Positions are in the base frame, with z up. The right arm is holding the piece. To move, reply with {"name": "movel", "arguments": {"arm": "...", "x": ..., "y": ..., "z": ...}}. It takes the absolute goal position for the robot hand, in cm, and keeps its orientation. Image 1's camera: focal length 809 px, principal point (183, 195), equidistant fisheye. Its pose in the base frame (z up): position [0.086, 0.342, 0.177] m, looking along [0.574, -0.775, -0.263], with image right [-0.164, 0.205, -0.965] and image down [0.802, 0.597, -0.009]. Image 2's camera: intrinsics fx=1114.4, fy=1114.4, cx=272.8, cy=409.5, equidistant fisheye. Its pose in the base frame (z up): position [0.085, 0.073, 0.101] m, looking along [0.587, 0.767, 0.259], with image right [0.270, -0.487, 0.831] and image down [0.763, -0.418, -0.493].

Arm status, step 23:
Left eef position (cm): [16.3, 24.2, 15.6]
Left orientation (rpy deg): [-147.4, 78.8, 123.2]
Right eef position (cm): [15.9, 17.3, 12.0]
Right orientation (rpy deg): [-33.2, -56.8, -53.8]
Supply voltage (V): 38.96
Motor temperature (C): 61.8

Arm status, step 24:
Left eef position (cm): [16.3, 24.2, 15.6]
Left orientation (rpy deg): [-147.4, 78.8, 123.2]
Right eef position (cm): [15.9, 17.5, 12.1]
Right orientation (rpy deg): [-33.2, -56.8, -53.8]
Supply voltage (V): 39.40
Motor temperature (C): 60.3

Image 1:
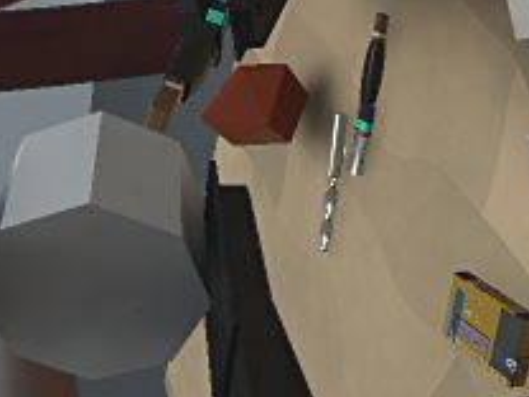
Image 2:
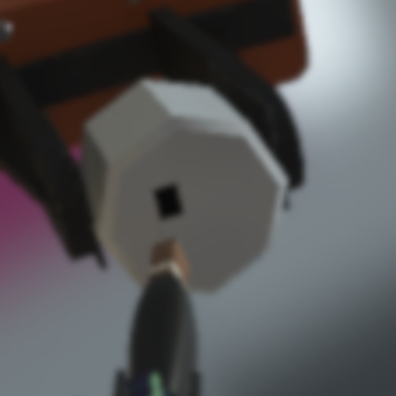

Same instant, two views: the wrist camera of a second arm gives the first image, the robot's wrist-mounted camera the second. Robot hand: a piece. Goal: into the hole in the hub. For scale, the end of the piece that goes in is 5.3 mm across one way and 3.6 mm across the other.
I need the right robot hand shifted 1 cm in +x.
{"name": "movel", "arguments": {"arm": "right", "x": 16.9, "y": 17.5, "z": 12.1}}

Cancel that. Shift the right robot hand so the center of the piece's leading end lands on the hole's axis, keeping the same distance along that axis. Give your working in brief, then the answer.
Now at [15.9, 17.5, 12.1]
Move by [0.1, -0.1, 0.4]
x: 15.9 + 0.1 = 16.0
y: 17.5 - 0.1 = 17.4
z: 12.1 + 0.4 = 12.5
So: {"name": "movel", "arguments": {"arm": "right", "x": 16.0, "y": 17.4, "z": 12.5}}
